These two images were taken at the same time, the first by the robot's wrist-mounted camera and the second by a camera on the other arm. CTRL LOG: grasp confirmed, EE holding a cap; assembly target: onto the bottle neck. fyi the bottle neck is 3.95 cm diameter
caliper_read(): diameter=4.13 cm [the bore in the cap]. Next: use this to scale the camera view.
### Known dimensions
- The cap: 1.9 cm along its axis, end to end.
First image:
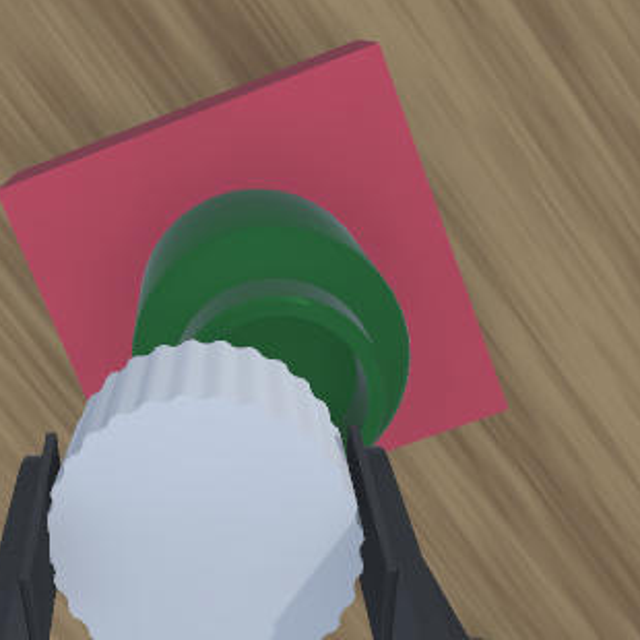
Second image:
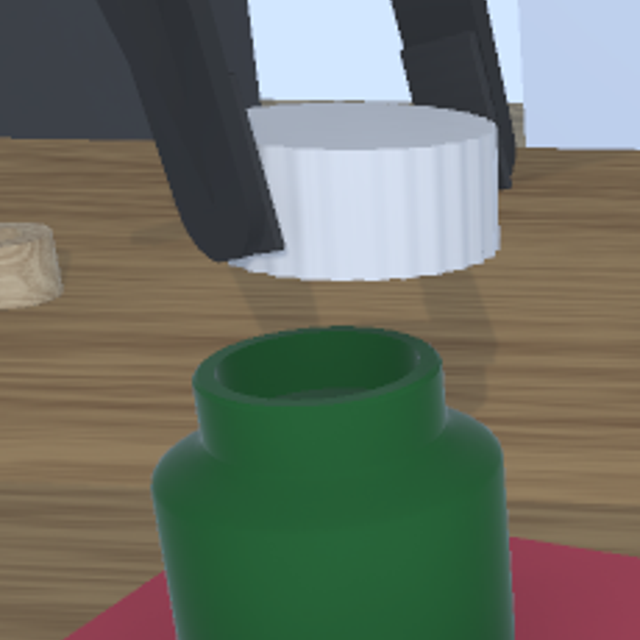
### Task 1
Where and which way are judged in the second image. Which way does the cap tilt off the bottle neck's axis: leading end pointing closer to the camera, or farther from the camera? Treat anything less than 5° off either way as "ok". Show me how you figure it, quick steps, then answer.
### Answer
Leading end at (358, 246)
10 mm back along its center line: (355, 184)
If it were straight, that would be at (352, 185)
The difference has a component of 0.6 px farther from the camera
At about 1.5 px/mm, that's 0.6 / 1.5 = 0.4 mm
Its back end leans asin(0.4 / 10) = 2° that way, so its leading end points closer to the camera
Final answer: ok
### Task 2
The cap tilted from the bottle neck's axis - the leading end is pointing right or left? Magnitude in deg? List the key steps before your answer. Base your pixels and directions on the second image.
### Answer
Leading end at (358, 246)
10 mm back along its center line: (355, 184)
If it were straight, that would be at (352, 185)
The difference has a component of 3.1 px right
At about 6.31 px/mm, that's 3.1 / 6.31 = 0.5 mm
Its back end leans asin(0.5 / 10) = 3° that way, so its leading end points left
Final answer: left, 3°
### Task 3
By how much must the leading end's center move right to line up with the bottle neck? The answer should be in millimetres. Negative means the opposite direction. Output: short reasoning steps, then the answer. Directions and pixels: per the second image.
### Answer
Leading end at (358, 246), bottle neck at (317, 363)
Gap along the axis ≈ 15.3 mm
Pushed straight on, it lands at (367, 335)
Its miss has a component of 52.7 px right
Scale that way ≈ 6.2 px/mm
Offset = 52.7 / 6.2 = 8.5 mm
Final answer: -8.5
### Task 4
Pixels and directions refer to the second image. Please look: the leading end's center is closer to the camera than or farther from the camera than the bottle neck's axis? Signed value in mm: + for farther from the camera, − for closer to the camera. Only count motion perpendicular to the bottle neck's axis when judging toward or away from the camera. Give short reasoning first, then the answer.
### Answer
The second image: leading end at (358, 246), bottle neck at (317, 363)
The first image: leading end at (206, 469), bottle neck at (280, 399)
Let g be the gap along the axis, d the offset away from the second image's camera, and s the offset to the right in the second image
s ≈ 8.5 mm
In the second image it looks 18.4 mm out along the axis: 0.94 g + 0.33 d - 0.01 s = 18.4
In the first image it looks -14.7 mm across the axis (right is positive): -0.76 d - 0.65 s = -14.7
Solving: g = 15.4 mm, d = 12.1 mm
Final answer: 12.1
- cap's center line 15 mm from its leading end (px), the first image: (203, 525)
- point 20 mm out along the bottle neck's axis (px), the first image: (294, 458)
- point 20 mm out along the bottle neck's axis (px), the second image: (303, 241)
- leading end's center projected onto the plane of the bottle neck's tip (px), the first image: (204, 424)
